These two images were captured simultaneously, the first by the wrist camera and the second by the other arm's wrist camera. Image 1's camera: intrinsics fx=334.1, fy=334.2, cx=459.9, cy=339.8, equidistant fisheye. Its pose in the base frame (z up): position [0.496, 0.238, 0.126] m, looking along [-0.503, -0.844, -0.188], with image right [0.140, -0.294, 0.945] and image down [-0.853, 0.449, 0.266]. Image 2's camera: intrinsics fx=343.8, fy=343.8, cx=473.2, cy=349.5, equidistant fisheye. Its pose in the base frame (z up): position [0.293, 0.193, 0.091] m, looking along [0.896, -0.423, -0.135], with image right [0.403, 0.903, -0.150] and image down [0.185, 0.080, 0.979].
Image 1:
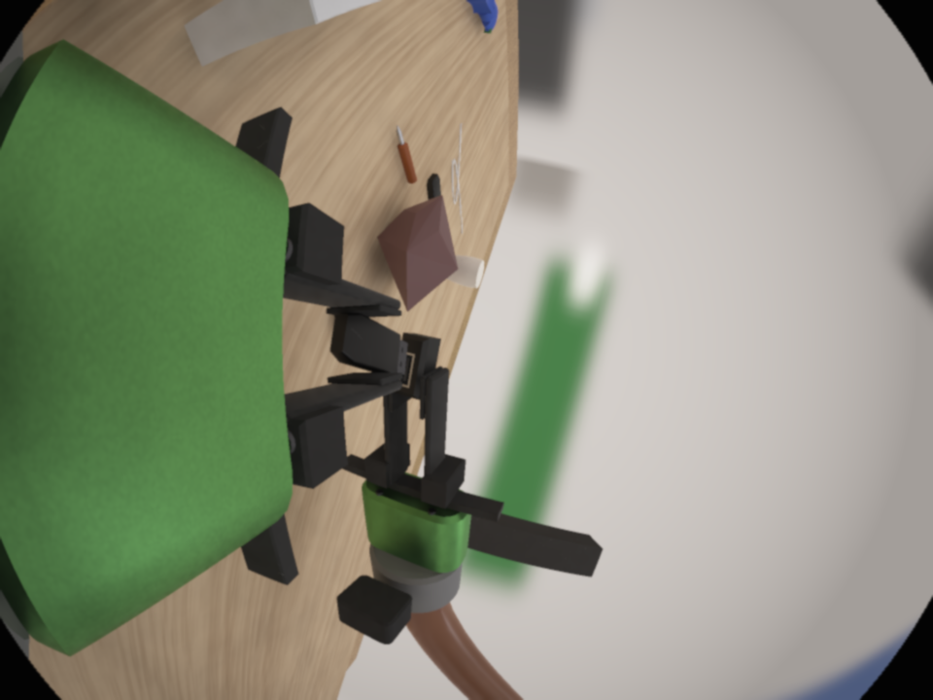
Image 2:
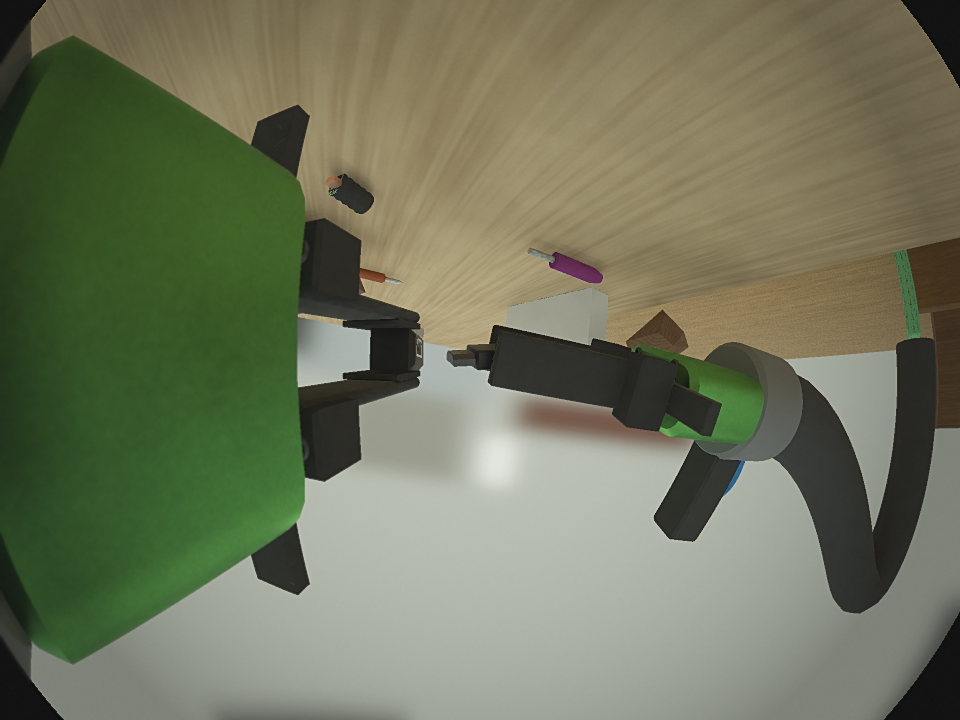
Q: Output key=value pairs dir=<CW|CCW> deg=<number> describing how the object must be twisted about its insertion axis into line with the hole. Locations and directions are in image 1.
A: dir=CW deg=12
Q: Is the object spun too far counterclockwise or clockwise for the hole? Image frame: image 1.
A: Counterclockwise
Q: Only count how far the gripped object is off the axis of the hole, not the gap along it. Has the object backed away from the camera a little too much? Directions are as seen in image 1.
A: No
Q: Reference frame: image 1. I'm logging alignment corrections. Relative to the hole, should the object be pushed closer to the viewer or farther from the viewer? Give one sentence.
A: It should be pushed farther from the viewer.
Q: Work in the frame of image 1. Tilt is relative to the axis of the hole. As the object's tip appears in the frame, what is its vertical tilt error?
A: Tip tilted down
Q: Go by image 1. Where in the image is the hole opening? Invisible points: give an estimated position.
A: (405, 369)
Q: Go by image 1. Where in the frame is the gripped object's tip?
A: (402, 358)
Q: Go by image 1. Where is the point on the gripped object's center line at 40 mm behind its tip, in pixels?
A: (344, 335)
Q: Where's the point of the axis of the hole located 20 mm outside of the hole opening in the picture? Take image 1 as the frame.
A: (382, 372)
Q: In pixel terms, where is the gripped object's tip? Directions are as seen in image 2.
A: (449, 357)
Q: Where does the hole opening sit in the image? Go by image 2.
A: (419, 348)
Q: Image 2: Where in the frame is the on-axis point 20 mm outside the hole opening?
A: (471, 348)
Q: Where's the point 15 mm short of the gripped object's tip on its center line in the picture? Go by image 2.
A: (485, 356)
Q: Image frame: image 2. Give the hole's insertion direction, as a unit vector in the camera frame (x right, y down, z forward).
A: [-1.00, -0.01, -0.04]
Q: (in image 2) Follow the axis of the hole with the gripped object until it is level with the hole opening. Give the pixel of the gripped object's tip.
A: (421, 357)
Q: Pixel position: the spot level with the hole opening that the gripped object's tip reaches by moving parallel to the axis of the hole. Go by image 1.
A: (414, 358)
